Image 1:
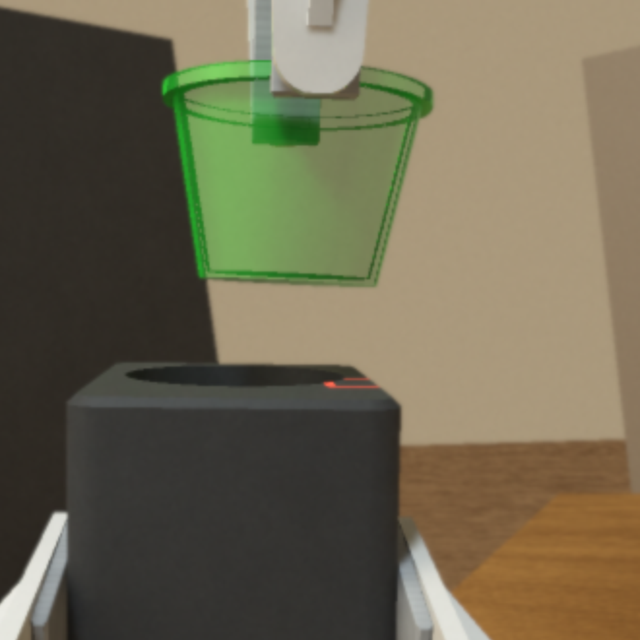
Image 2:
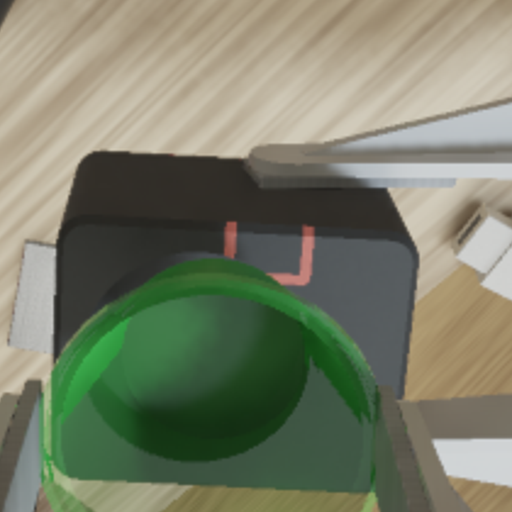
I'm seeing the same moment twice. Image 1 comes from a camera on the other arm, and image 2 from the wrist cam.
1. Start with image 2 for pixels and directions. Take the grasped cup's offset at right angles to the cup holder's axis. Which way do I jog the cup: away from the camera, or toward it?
away
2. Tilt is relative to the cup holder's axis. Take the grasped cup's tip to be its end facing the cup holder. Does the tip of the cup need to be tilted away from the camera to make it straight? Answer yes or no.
no
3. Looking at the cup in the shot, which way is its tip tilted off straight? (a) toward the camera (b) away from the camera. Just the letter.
b
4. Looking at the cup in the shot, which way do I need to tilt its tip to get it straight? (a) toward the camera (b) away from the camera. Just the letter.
a
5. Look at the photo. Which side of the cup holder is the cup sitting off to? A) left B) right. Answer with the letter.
B
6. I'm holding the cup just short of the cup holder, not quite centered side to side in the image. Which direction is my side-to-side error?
Rightward.
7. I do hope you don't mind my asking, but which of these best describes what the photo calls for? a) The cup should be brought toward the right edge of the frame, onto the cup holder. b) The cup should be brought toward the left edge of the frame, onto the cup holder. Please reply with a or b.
b
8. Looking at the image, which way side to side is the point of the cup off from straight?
Right
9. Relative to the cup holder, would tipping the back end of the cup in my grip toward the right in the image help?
Yes
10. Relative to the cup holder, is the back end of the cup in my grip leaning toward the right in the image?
No
